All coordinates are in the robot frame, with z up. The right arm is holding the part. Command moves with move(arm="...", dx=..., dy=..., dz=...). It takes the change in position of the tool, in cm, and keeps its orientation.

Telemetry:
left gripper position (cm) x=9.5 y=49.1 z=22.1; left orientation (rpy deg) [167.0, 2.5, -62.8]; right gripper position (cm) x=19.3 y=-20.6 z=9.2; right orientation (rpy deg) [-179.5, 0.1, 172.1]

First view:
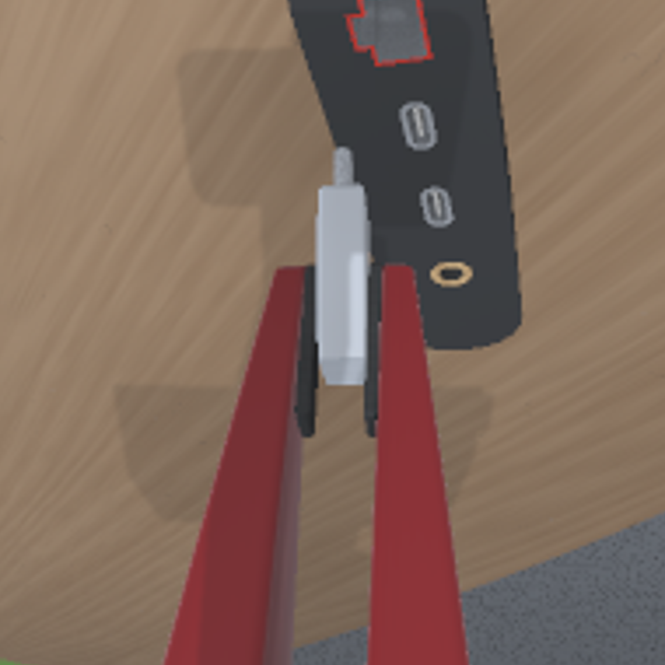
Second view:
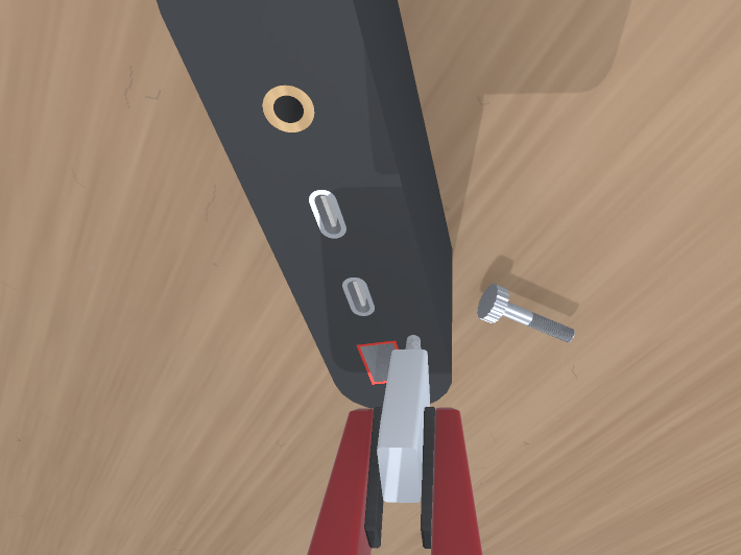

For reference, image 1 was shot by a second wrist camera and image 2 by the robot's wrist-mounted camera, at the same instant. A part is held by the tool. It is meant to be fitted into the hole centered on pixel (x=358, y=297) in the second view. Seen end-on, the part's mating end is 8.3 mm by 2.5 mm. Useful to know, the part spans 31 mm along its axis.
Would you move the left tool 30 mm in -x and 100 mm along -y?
move(arm="left", dx=-3.0, dy=-10.0, dz=0.0)
